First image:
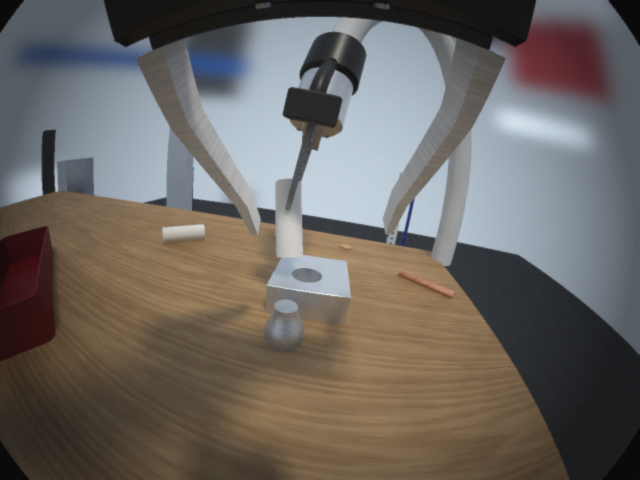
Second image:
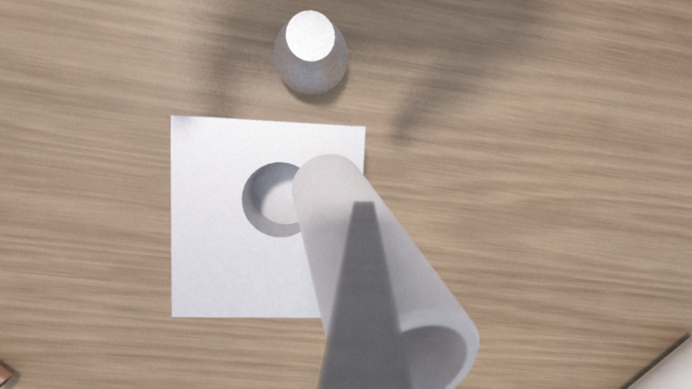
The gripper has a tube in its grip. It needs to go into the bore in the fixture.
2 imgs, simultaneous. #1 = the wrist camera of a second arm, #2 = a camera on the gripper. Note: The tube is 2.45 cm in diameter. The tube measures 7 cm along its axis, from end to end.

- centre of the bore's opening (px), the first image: [307, 274]
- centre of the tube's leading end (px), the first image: [289, 256]
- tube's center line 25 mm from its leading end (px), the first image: [288, 229]
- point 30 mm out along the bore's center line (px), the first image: [310, 246]
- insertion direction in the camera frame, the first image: [-0.13, 0.94, 0.31]
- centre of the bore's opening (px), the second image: [280, 200]
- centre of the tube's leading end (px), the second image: [328, 188]
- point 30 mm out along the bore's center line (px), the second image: [271, 213]
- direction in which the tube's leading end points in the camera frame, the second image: [-0.24, -0.43, 0.87]
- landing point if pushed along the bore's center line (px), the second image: [325, 183]
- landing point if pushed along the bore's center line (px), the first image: [287, 275]

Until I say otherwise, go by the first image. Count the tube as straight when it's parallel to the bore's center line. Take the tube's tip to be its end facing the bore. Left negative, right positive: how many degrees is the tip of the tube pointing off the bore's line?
8°

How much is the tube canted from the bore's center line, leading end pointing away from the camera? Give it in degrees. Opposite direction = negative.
-20

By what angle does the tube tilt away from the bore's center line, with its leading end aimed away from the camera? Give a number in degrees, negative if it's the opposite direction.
-20

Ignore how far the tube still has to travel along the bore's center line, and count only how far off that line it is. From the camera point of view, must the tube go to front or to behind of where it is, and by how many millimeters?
To behind, 5.8 mm

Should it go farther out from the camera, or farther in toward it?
Farther out from the camera, 5.8 mm.

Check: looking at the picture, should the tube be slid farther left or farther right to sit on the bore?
Farther right
